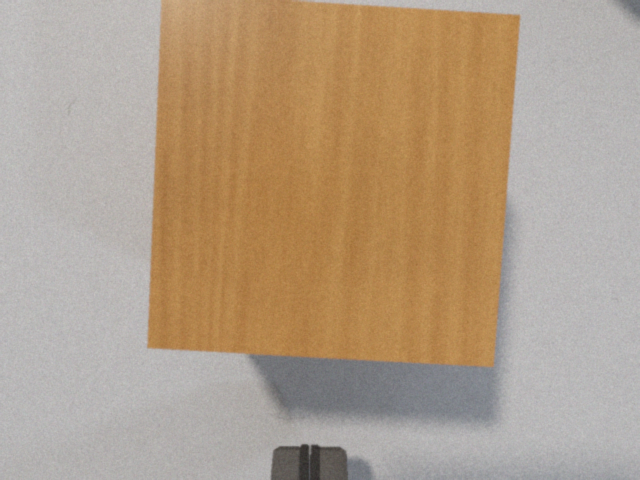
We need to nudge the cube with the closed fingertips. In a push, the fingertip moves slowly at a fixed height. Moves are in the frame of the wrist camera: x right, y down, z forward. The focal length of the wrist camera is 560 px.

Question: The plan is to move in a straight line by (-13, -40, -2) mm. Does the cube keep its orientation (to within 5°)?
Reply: No
